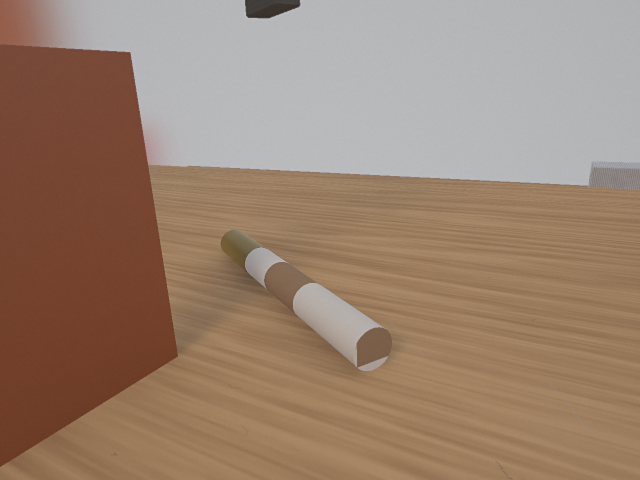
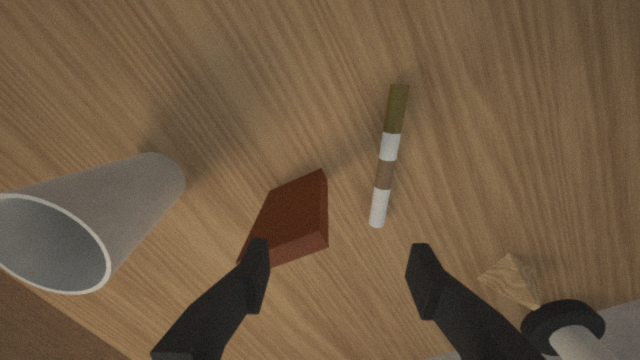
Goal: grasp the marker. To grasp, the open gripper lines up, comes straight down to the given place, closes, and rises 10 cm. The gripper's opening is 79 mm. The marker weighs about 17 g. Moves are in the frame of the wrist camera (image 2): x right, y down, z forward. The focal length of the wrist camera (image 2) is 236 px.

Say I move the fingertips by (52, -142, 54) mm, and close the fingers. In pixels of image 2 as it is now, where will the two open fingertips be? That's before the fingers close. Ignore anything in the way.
(348, 57) and (447, 59)

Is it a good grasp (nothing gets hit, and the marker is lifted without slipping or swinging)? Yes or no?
No
